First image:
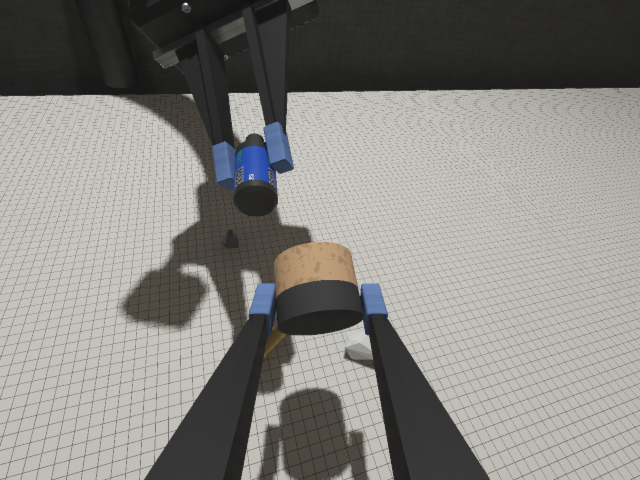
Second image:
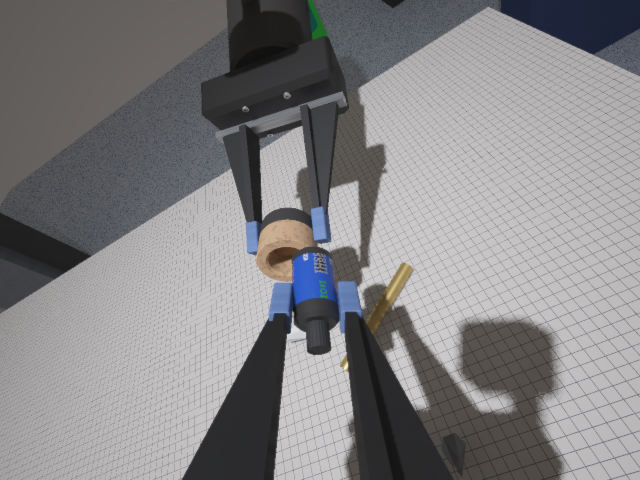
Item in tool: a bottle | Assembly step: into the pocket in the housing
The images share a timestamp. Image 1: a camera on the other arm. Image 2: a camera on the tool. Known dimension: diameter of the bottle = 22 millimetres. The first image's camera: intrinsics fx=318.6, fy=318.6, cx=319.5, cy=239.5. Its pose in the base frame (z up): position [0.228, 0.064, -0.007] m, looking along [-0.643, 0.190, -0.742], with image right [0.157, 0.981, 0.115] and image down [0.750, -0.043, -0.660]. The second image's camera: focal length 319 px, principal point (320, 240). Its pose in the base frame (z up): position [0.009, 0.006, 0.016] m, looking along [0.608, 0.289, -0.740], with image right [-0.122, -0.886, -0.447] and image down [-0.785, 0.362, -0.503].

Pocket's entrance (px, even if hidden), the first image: (312, 261)
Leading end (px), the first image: (256, 204)
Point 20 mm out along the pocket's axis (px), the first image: (308, 229)
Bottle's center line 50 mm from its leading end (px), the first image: (254, 143)
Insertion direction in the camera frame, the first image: [0.13, 0.86, -0.49]
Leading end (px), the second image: (311, 256)
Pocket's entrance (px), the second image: (287, 262)
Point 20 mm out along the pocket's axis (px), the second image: (285, 285)
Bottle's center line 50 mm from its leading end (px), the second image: (318, 345)
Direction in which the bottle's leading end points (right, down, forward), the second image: [-0.08, -0.76, 0.64]
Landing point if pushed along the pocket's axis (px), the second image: (310, 228)
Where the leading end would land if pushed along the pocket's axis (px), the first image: (257, 246)
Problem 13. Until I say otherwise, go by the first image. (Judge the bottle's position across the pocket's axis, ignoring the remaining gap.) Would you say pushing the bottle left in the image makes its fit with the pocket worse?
Yes
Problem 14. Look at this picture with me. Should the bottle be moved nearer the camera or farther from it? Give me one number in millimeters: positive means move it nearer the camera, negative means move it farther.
-20.9 mm
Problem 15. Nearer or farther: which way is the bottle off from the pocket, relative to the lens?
Nearer
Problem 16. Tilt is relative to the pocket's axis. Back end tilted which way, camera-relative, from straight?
Away from the camera.
